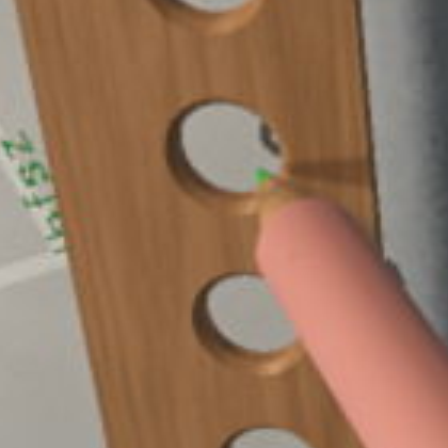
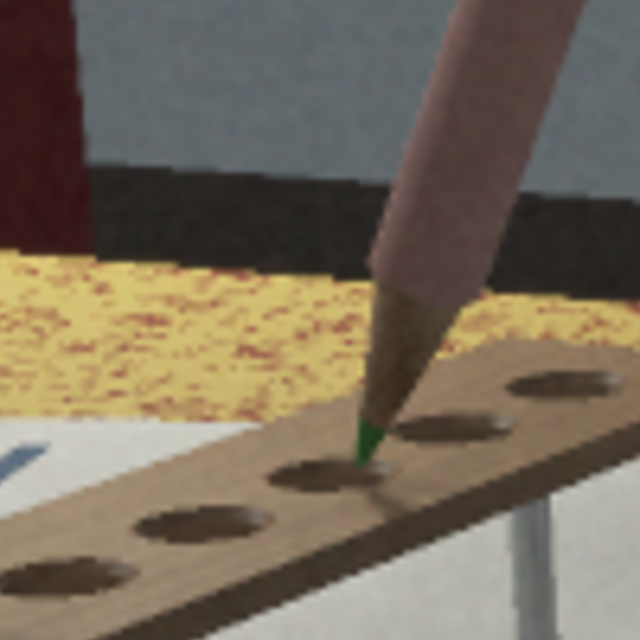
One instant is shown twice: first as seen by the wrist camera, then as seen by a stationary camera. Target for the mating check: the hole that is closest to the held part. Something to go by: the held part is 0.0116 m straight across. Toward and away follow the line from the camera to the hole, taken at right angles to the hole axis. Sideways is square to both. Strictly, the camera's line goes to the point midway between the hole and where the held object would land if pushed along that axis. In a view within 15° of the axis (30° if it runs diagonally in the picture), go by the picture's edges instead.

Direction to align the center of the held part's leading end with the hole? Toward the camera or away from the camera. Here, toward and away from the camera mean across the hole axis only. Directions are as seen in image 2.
away

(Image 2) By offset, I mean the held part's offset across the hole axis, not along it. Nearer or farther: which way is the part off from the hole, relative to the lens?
Nearer

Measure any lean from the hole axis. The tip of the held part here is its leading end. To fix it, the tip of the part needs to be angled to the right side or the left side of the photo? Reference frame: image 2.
It needs to be angled to the right side.

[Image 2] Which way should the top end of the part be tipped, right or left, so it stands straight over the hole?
It should be tipped left.

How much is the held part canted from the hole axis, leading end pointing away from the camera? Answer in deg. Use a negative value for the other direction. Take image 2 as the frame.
15

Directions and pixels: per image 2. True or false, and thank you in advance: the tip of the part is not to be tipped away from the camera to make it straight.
True

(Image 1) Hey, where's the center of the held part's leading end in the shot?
(259, 172)

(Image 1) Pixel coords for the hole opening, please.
(226, 157)

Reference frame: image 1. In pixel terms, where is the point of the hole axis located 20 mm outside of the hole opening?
(189, 235)

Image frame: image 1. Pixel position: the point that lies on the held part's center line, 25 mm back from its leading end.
(318, 261)

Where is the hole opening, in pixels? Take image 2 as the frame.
(334, 474)

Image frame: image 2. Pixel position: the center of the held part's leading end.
(359, 465)

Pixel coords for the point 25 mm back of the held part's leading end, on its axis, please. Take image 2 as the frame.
(434, 251)

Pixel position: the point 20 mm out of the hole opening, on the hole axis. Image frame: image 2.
(321, 281)

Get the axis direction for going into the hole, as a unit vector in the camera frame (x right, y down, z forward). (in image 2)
[0.04, 0.96, 0.29]

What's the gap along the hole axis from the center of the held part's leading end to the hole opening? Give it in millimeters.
2 mm

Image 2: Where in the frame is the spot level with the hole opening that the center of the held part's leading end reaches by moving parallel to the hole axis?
(360, 480)

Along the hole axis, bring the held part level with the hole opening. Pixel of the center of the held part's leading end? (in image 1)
(262, 167)

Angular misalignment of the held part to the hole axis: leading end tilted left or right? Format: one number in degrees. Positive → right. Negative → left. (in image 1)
-21

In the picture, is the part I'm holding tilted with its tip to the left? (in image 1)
Yes
